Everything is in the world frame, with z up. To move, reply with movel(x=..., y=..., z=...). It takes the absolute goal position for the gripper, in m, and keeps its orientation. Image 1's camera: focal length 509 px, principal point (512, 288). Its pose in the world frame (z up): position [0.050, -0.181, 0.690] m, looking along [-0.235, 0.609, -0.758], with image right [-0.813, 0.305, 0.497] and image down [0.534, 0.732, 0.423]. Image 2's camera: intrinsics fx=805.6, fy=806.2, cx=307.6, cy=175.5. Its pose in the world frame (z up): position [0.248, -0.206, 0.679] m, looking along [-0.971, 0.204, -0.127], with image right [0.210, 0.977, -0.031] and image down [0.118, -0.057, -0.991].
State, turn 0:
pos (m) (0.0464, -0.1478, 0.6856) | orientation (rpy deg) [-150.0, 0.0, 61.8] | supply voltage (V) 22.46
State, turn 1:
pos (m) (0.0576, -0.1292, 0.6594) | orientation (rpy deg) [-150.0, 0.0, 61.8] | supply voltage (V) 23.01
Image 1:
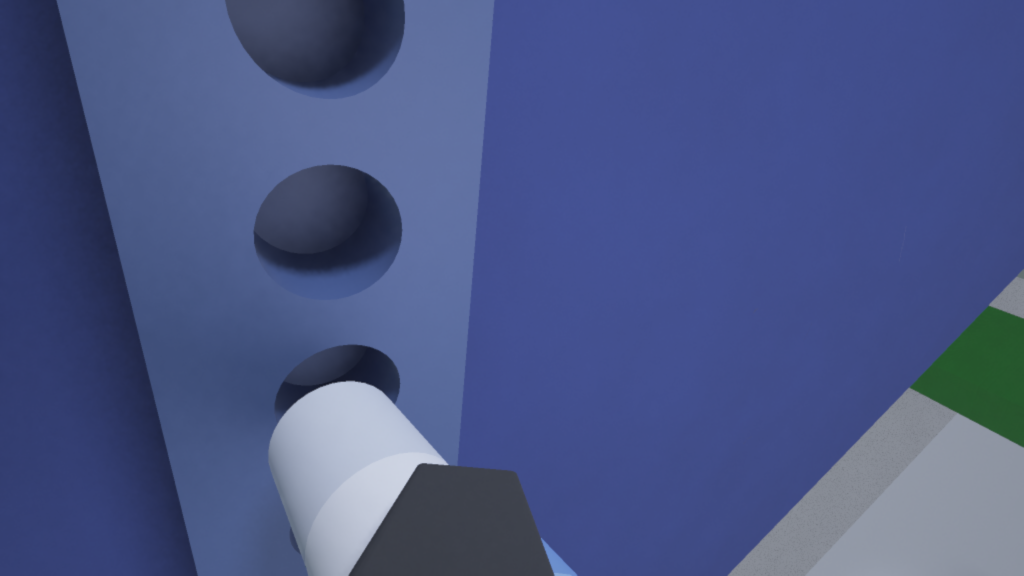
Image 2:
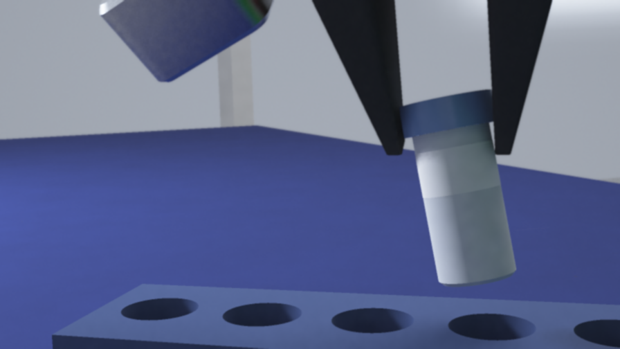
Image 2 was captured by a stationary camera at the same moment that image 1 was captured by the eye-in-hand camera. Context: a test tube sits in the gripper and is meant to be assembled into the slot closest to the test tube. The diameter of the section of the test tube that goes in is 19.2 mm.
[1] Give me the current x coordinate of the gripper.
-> 0.0576
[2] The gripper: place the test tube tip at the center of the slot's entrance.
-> movel(x=0.0556, y=-0.1246, z=0.6461)
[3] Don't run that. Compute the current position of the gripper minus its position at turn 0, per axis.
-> (0.0112, 0.0186, -0.0262)
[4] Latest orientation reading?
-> [-150.0, 0.0, 61.8]
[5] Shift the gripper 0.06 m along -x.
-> movel(x=-0.0024, y=-0.1292, z=0.6594)
